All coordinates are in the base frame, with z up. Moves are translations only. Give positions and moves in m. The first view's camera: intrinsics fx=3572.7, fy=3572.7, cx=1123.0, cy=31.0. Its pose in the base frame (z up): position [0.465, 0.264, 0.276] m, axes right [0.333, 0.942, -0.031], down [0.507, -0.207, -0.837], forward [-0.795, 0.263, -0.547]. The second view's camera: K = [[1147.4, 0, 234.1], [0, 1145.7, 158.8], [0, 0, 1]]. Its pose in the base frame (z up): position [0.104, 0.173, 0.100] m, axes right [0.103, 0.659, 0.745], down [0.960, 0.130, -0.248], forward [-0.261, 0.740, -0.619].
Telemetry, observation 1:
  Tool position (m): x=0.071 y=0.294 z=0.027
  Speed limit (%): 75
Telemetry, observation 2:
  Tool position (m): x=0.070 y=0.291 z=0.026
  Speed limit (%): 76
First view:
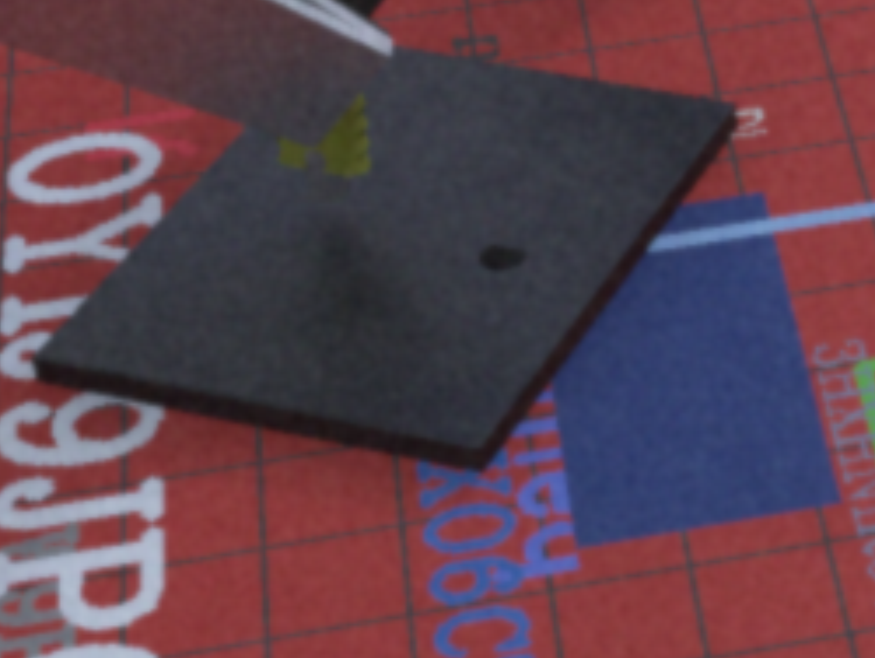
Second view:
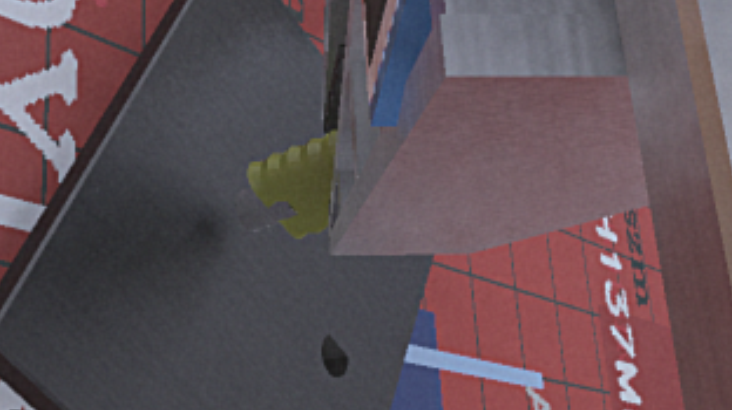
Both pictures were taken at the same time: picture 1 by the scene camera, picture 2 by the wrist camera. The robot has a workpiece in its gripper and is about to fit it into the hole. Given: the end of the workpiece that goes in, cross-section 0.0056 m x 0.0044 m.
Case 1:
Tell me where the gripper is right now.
x=0.070 y=0.291 z=0.026
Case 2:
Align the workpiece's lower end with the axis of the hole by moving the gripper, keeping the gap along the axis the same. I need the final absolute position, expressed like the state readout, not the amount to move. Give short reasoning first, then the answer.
Now at x=0.070 y=0.291 z=0.026
Move by x=0.018 y=0.019 z=0.000
x: 0.070 + 0.018 = 0.088
y: 0.291 + 0.019 = 0.310
z: 0.026 + 0.000 = 0.026
Final answer: x=0.088 y=0.310 z=0.026
